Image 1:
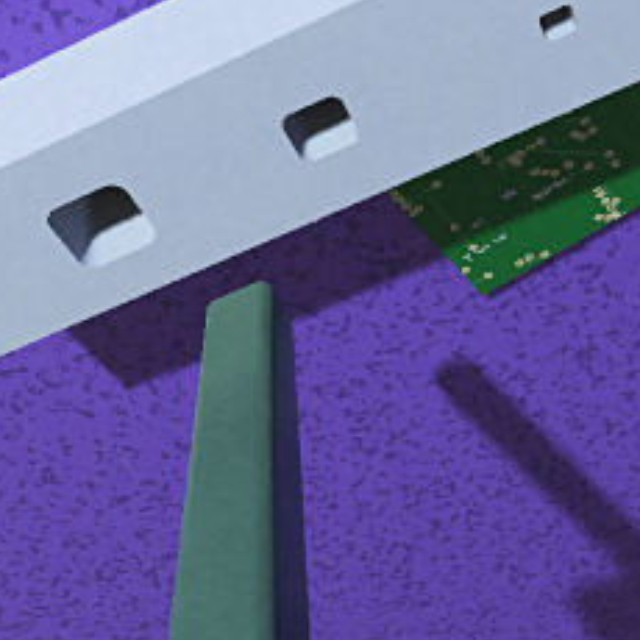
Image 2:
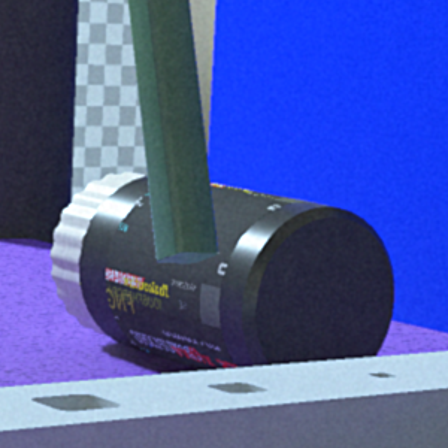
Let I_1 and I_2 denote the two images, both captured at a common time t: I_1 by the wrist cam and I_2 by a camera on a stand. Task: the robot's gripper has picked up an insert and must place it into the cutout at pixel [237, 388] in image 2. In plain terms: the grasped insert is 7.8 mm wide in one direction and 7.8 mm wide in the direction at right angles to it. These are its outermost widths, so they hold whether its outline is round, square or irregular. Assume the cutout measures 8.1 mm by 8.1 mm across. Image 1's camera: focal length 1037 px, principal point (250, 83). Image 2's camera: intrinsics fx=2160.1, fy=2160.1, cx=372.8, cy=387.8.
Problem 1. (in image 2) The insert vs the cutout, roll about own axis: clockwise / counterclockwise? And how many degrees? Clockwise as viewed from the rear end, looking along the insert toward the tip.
1.4° clockwise
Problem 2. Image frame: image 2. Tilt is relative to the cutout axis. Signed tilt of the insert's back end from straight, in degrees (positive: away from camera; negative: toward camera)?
+18.2°
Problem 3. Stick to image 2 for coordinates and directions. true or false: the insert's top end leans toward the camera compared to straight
false
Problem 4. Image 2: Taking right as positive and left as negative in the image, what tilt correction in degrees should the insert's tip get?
-9.3°
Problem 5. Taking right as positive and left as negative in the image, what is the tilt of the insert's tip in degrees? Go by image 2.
9.3°
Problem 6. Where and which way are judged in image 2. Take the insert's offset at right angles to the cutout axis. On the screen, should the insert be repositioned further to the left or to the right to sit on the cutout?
It should be repositioned further to the right.
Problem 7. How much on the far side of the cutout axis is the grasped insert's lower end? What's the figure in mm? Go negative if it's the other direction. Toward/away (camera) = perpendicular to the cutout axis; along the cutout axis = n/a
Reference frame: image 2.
-11
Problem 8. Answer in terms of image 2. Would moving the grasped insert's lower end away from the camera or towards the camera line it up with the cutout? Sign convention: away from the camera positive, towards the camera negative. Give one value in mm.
11
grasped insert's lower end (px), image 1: (250, 320)
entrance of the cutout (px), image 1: (320, 129)
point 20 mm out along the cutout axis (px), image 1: (348, 239)
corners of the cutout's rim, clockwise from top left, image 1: (277, 119), (337, 92), (363, 139), (304, 165)
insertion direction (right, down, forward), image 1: [-0.09, -0.55, 0.83]
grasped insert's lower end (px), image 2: (187, 258)
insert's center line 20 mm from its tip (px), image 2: (173, 132)
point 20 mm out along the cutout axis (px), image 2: (244, 265)
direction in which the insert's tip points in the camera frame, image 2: [0.12, 0.99, -0.12]
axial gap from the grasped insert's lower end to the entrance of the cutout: 22 mm
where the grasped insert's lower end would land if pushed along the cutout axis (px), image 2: (181, 398)
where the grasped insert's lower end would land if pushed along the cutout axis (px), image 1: (234, 191)
